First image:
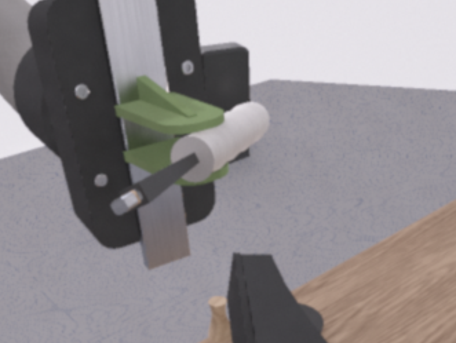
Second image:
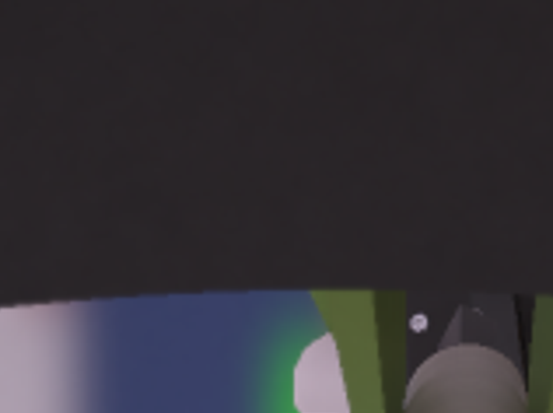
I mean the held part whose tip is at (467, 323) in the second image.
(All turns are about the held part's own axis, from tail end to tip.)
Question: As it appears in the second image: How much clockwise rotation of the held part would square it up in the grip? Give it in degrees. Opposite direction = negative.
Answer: -24.9

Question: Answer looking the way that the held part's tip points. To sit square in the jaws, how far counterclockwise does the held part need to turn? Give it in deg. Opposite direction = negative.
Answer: 24.9

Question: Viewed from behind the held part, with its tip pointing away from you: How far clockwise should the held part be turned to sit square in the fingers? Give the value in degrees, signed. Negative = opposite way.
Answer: -24.9

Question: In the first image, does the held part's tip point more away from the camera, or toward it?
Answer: toward
